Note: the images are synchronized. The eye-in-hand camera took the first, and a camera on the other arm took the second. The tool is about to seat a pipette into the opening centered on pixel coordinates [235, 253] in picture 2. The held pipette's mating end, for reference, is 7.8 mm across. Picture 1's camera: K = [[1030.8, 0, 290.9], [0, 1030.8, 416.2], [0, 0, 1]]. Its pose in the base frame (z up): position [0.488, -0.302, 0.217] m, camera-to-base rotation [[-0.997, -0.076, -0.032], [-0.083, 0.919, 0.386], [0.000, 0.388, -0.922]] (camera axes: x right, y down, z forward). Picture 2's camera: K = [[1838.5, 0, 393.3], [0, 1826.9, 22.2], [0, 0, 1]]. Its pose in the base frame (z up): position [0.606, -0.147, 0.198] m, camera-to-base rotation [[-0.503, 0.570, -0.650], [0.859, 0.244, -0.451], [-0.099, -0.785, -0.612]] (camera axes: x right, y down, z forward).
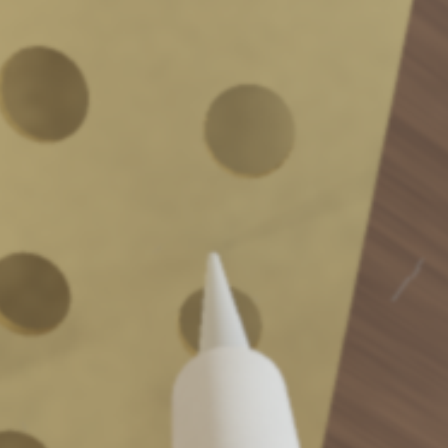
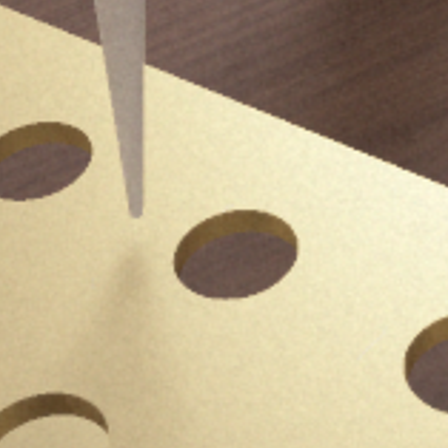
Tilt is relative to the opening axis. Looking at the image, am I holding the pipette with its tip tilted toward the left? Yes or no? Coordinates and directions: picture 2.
Yes
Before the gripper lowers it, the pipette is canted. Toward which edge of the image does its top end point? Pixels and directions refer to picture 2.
Right
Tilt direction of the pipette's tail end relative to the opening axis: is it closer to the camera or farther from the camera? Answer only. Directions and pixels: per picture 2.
Farther
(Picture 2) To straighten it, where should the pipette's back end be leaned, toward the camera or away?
It should be leaned toward the camera.
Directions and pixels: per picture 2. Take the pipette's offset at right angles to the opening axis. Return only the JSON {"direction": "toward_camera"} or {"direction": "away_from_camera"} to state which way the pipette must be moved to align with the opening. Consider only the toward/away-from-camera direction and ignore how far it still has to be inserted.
{"direction": "toward_camera"}
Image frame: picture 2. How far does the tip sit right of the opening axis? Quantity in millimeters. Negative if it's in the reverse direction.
-9.8
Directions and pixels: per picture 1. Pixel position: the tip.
(212, 257)
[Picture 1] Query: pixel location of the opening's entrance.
(219, 326)
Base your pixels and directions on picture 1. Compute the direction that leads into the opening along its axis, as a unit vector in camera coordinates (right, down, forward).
[0.00, -0.39, 0.92]
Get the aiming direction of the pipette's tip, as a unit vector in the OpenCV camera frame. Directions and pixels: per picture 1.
[-0.10, -0.46, 0.88]
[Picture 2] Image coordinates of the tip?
(136, 213)
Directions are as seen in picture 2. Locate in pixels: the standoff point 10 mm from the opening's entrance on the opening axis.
(222, 189)
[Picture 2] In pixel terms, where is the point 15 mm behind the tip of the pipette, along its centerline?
(128, 109)
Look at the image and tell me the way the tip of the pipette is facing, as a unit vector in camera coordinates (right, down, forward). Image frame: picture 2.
[-0.02, 0.82, 0.57]
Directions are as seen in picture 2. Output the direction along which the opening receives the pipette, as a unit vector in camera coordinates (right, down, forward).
[0.10, 0.78, 0.61]
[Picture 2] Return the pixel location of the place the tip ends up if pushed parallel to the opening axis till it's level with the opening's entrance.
(140, 230)
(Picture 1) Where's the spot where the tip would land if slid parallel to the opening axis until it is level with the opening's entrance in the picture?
(214, 253)
